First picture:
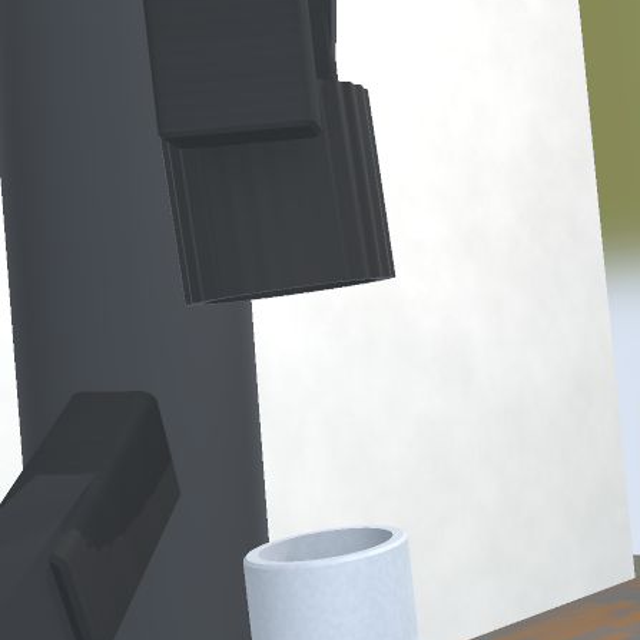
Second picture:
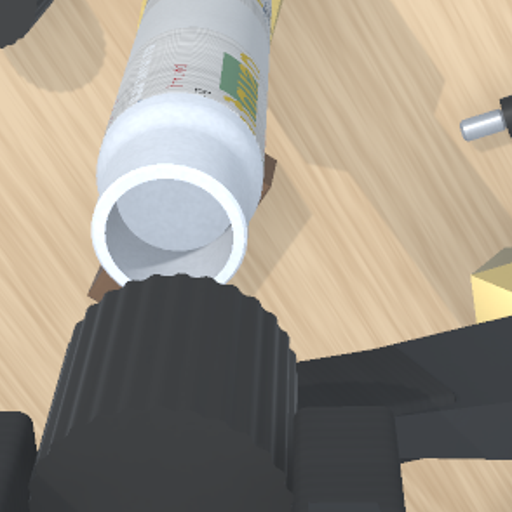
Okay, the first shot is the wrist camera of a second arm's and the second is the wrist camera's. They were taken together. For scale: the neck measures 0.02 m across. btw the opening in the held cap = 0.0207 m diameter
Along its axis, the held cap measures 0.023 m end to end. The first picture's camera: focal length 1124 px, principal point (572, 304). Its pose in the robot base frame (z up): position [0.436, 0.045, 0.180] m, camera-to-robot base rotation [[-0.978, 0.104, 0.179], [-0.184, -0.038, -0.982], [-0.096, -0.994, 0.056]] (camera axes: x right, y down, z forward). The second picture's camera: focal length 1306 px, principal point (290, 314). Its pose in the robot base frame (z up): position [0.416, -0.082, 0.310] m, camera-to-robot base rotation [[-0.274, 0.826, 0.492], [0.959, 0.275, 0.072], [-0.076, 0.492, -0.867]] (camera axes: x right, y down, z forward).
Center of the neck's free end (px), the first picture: (326, 543)
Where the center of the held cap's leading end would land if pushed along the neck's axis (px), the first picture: (321, 551)
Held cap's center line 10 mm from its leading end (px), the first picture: (280, 208)

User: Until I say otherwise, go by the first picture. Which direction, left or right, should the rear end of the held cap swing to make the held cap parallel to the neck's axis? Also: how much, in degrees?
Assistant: 2° right
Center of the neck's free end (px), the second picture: (169, 237)

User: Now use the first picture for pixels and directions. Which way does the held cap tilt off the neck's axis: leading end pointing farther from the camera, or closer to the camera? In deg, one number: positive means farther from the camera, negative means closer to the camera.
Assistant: -1
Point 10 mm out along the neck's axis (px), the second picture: (162, 274)
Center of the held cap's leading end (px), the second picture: (181, 371)

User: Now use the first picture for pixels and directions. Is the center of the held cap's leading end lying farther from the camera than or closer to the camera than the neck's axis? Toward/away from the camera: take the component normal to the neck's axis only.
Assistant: Closer

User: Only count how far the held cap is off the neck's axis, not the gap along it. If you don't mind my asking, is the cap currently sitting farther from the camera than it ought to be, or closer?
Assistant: closer
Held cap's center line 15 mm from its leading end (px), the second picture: (169, 460)
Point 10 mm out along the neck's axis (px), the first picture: (317, 464)
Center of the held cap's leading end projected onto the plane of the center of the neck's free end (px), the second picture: (200, 237)
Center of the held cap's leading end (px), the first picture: (292, 291)

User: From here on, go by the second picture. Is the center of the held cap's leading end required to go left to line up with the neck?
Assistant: Yes

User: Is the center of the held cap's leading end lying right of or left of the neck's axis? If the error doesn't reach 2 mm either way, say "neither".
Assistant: Right
